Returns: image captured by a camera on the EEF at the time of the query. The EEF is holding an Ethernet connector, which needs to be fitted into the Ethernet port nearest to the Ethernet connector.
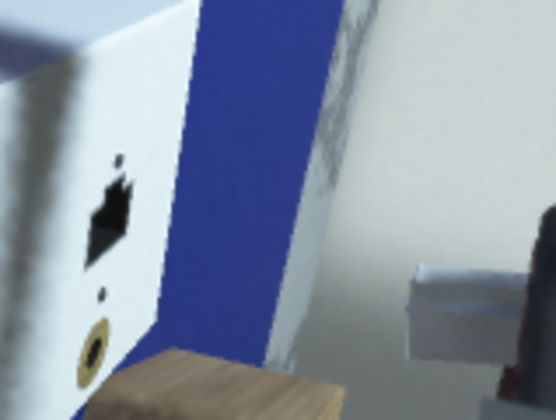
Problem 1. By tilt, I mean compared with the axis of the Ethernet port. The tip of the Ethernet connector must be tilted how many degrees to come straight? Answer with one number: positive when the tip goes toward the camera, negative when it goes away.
+5.0°
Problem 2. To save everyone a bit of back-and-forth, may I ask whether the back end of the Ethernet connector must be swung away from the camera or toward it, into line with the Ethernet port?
Away
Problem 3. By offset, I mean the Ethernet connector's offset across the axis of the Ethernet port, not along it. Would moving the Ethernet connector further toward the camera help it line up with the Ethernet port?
No
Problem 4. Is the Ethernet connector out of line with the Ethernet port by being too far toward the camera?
Yes
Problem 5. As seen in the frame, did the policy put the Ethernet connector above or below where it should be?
Below
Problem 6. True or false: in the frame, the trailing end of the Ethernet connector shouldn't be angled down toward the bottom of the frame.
False
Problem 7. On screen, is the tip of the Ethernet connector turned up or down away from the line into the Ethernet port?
down
